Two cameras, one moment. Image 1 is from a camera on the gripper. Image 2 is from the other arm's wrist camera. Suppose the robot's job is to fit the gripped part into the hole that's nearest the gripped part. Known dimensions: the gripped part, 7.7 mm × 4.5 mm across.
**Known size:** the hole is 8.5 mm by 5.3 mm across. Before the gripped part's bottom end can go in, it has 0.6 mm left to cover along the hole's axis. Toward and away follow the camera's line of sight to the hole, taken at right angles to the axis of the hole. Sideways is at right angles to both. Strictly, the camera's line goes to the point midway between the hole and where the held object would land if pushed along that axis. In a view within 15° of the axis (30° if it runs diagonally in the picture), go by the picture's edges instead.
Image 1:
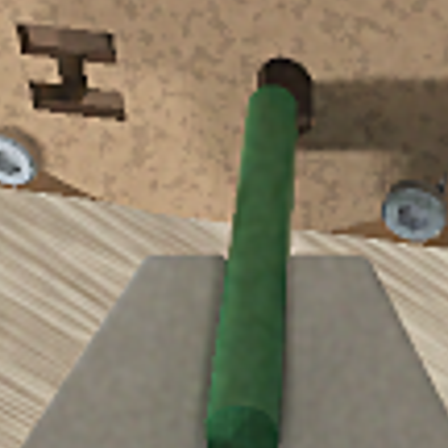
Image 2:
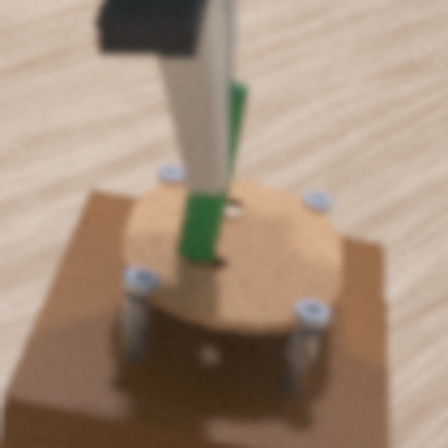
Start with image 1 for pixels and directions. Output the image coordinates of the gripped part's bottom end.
(272, 121)

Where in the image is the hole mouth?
(285, 98)

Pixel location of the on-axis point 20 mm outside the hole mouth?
(220, 240)

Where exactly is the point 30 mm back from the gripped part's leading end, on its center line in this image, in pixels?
(250, 364)

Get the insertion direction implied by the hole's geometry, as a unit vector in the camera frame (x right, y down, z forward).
[0.21, -0.62, 0.76]

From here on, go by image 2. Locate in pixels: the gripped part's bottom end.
(195, 252)

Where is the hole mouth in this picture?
(206, 260)

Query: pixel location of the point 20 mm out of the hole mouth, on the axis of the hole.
(225, 163)

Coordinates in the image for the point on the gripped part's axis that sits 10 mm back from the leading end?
(203, 211)

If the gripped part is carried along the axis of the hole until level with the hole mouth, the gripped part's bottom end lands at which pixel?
(195, 255)

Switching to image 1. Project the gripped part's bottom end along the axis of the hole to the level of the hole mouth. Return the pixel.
(274, 117)

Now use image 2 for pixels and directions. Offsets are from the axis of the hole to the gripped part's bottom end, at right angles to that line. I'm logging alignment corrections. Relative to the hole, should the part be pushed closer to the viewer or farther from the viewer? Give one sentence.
It should be pushed closer to the viewer.

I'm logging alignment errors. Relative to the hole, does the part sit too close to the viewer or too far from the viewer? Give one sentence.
It sits too far from the viewer.

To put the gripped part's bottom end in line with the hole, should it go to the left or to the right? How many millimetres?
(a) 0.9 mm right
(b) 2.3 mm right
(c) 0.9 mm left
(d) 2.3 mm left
b

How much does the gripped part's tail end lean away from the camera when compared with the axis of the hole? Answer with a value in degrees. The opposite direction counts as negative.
-12

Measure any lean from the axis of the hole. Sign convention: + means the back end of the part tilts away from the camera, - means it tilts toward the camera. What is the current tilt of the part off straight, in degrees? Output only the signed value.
-12

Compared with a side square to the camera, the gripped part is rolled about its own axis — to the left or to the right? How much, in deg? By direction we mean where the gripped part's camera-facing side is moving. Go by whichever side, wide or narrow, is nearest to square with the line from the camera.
Can't tell exactly from this view: probably between 12 degrees left and 34 degrees right. A closer look or another angle would help.
